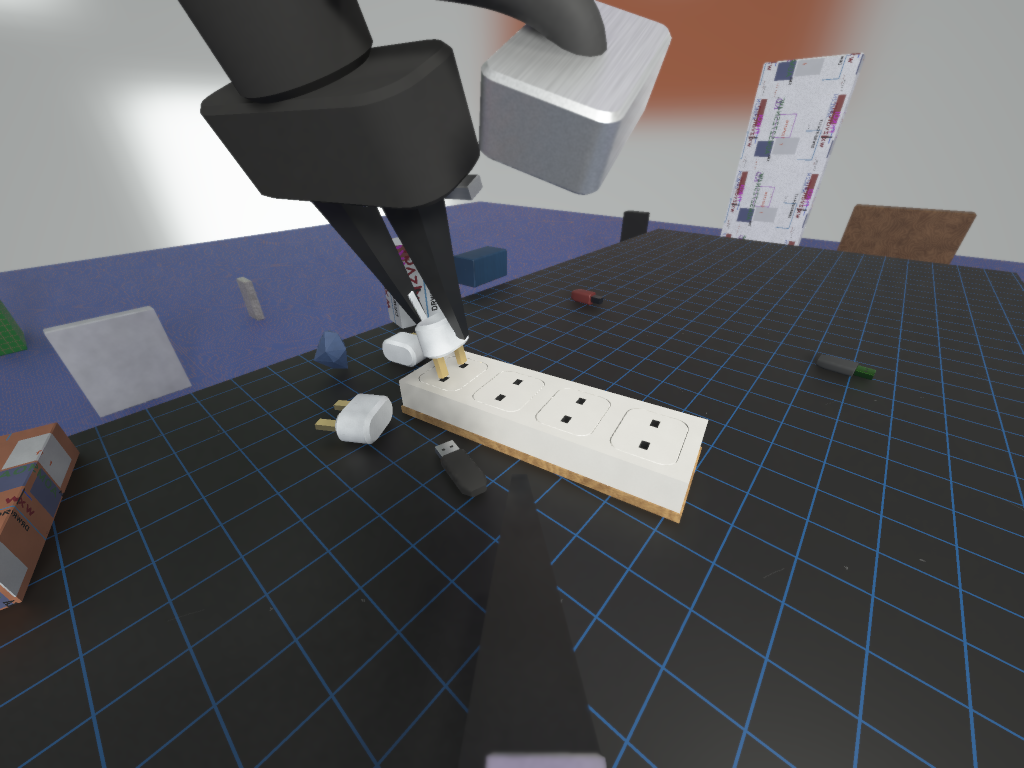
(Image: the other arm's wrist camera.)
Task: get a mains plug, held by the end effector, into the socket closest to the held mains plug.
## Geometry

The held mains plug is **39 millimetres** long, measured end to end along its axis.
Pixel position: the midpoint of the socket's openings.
(454, 372)
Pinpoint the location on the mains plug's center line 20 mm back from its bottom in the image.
(445, 343)
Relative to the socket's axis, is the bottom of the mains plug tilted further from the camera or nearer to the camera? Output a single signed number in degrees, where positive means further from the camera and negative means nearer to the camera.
-8
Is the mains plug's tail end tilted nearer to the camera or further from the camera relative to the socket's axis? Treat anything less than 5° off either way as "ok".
Further
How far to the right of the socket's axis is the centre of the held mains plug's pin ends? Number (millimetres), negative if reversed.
-0.3
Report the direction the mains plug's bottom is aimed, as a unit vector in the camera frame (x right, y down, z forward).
[0.21, 0.88, 0.42]
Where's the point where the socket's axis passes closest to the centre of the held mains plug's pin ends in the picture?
(453, 369)
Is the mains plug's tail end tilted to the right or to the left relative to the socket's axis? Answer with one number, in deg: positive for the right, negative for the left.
-10
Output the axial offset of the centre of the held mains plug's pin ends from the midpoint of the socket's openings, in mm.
2.0
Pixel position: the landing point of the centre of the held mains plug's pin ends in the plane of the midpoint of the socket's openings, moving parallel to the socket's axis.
(453, 372)
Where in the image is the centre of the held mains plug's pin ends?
(453, 369)
